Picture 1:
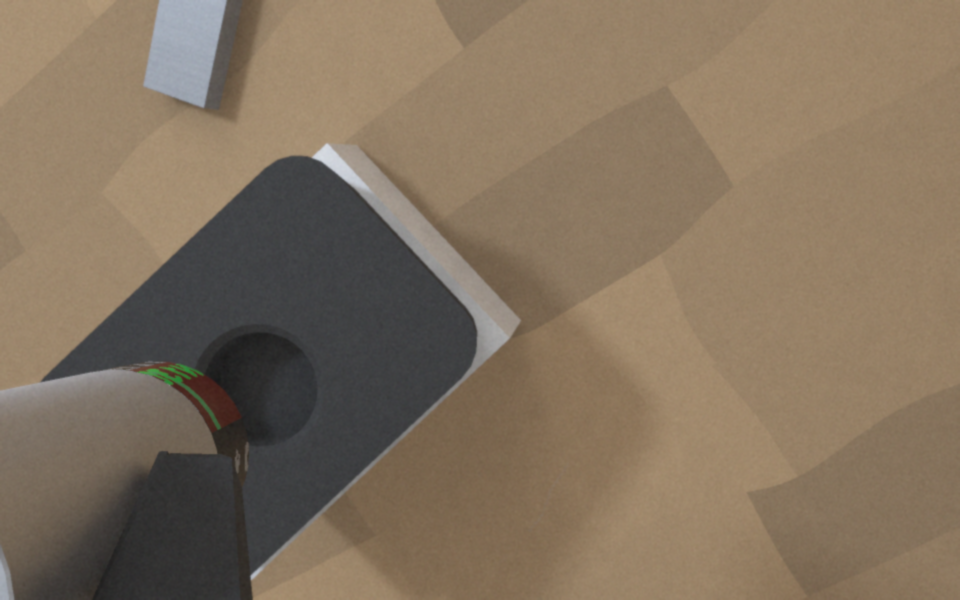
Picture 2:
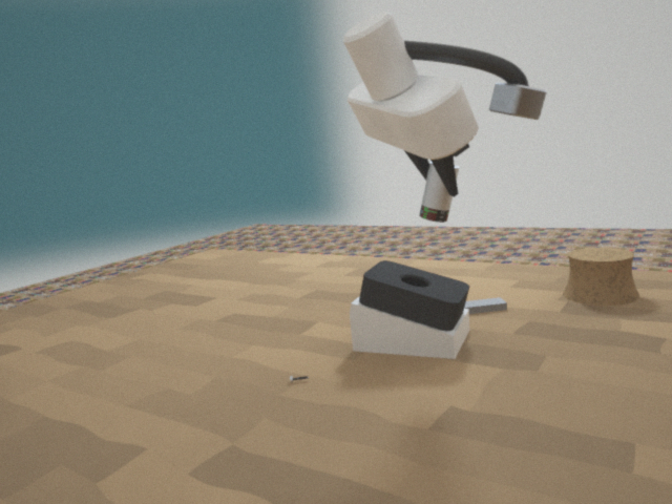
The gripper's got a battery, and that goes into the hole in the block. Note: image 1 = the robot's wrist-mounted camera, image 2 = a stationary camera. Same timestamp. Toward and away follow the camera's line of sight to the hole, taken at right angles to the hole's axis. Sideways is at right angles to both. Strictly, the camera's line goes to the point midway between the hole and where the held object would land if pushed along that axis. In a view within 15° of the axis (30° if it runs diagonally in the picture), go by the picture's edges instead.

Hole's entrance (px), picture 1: [257, 390]
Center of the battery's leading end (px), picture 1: [158, 452]
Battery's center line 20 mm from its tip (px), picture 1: [76, 492]
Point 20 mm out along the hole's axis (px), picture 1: [226, 404]
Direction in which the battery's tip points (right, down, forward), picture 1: [0.00, -0.02, 1.00]
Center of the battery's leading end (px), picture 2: [433, 218]
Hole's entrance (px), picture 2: [415, 280]
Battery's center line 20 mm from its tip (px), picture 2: [437, 197]
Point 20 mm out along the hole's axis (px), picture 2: [419, 261]
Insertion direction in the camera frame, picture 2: [-0.15, 0.94, 0.31]
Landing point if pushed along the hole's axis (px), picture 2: [419, 283]
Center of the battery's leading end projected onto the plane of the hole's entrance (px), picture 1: [285, 389]

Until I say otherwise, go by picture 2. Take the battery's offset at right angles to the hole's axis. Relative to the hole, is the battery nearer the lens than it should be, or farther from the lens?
Nearer

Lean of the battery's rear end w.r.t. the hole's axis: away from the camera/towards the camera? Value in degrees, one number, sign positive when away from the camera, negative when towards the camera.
0
